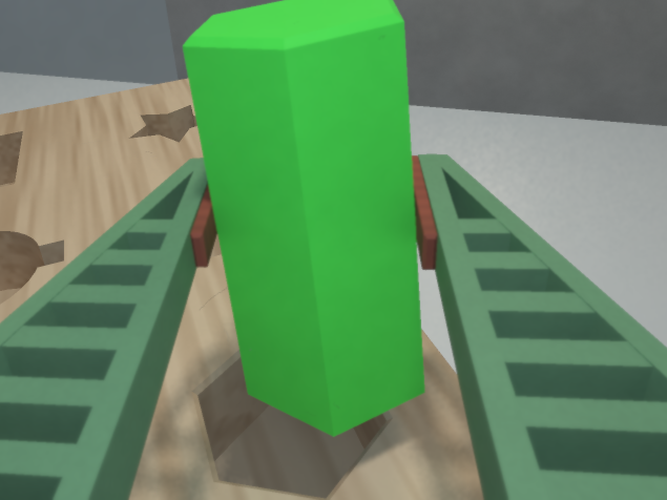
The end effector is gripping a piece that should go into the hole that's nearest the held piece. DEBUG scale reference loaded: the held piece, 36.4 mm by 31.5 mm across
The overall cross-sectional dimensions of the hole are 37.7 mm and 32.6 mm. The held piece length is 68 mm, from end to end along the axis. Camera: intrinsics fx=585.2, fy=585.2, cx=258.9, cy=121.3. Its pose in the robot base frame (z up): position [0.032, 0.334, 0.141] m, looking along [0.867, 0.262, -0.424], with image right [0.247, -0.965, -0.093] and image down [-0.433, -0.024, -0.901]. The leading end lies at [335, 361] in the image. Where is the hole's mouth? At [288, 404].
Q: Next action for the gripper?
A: Swing the piece's upper end 3 degrees right and 5 degrees toward the camera, pivoting on its leading end. Roll it 24 degrees counterclockwise, as seen from its upper end. Shift the piece 9.8 mm left and 3.0 mm toward the camera. Then push it straight in.

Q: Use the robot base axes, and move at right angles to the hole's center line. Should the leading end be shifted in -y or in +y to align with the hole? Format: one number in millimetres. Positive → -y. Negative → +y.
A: -8.8

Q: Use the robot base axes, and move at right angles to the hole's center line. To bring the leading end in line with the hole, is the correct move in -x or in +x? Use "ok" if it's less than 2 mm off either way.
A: -x

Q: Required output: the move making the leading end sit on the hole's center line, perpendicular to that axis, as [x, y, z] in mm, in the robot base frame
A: [-5.1, 8.8, 0.0]

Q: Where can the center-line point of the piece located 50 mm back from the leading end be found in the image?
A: [306, 120]

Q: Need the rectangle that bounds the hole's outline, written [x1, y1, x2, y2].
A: [199, 337, 380, 492]

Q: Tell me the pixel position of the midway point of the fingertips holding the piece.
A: [315, 171]

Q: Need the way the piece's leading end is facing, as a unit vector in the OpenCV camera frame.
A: [0.14, 0.93, 0.34]

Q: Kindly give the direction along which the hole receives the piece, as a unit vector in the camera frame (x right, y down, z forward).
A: [0.09, 0.90, 0.42]

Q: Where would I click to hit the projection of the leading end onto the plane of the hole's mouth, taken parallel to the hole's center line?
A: [336, 388]
